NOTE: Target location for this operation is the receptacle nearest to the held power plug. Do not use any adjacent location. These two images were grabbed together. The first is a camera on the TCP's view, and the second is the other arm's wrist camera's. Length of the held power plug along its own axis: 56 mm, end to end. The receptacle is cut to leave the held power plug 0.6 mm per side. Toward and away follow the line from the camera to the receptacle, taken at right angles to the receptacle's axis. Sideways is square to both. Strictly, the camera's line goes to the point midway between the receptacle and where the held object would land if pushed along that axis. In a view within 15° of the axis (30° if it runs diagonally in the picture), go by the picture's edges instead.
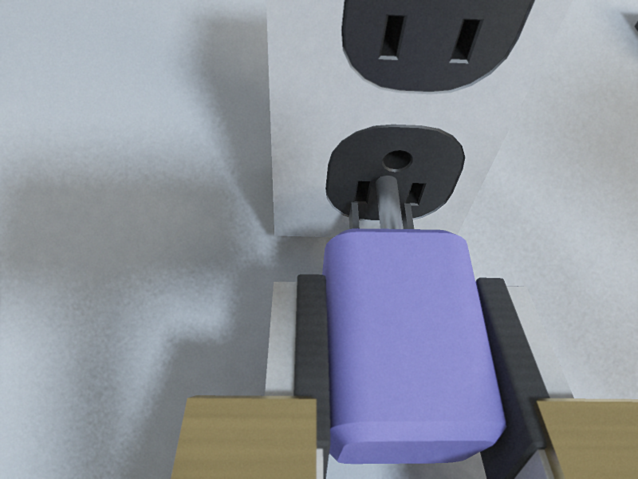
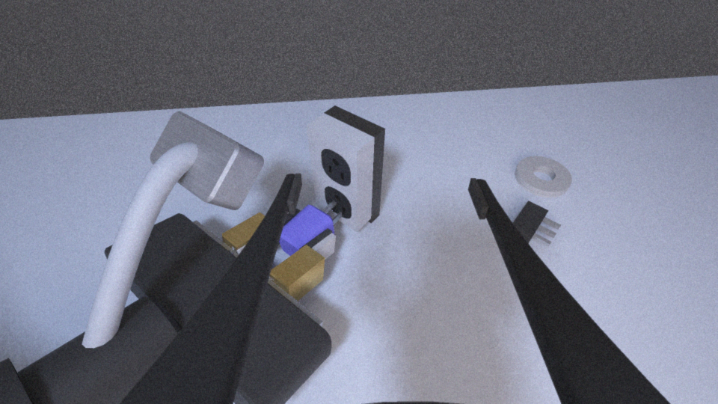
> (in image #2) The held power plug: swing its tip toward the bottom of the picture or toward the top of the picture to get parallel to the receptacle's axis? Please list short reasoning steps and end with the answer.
Tip at (335, 206)
50 mm back along its center line: (295, 245)
If it were straight, that would be at (294, 243)
The difference has a component of 2.0 px toward the bottom of the picture
At about 1.26 px/mm, that's 2.0 / 1.26 = 1.6 mm
Its rear end leans asin(1.6 / 50) = 2° that way, so its tip points toward the top of the picture
So: Down
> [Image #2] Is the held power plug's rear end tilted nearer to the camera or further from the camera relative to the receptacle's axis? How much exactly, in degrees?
Further, 2°
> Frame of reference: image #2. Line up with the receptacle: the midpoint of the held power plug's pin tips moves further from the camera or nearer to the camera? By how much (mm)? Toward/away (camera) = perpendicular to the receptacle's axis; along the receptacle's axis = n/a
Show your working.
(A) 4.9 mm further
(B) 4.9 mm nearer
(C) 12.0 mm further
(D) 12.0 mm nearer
Image #2: tip at (335, 206), receptacle at (337, 203)
Image #1: tip at (382, 196), receptacle at (392, 179)
Let g be the gap along the axis, d the offset away from image #2's camera, and s the offset downward in image #2
s ≈ 0.9 mm
In image #2 it looks 3.6 mm out along the axis: 0.87 g + 0.49 d = 3.6
In image #1 it looks -2.9 mm across the axis (right is positive): -0.72 d + 0.69 s = -2.9
Solving: g = 1.4 mm, d = 4.9 mm
So: B
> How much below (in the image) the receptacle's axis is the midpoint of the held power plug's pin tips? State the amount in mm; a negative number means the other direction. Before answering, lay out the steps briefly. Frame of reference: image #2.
Tip at (335, 206), receptacle at (337, 203)
Gap along the axis ≈ 1.5 mm
Pushed straight in, it lands at (336, 205)
Its miss has a component of 1.0 px toward the bottom of the picture
Scale that way ≈ 1.16 px/mm
Offset = 1.0 / 1.16 = 0.9 mm
So: +0.9
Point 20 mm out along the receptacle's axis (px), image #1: (401, 252)
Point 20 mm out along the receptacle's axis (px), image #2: (322, 217)
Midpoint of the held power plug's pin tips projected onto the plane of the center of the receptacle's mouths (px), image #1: (381, 191)
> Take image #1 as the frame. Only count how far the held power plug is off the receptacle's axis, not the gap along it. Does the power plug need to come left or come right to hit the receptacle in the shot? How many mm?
Right, 2.8 mm
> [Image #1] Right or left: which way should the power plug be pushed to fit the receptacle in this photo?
It should be pushed to the right.
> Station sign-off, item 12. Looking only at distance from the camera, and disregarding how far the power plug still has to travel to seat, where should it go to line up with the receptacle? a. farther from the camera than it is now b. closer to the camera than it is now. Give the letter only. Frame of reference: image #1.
b
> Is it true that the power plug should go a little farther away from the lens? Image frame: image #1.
No
